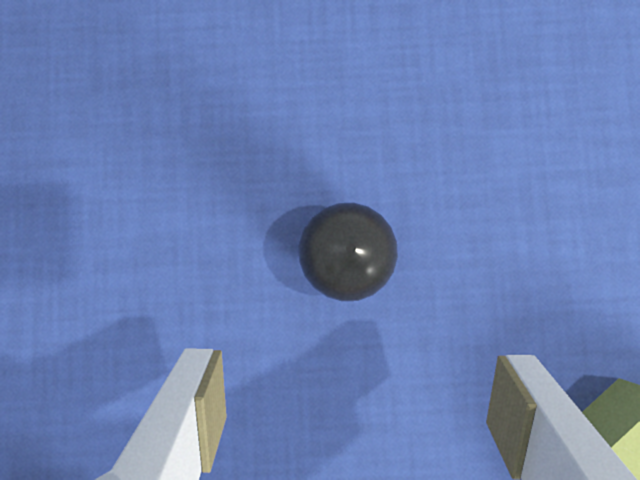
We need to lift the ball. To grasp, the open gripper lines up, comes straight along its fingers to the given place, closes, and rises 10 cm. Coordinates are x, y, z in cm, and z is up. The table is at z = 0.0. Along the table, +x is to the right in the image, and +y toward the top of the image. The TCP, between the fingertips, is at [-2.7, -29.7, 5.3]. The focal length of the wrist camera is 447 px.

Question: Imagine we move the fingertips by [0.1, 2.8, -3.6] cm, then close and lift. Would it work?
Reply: Yes
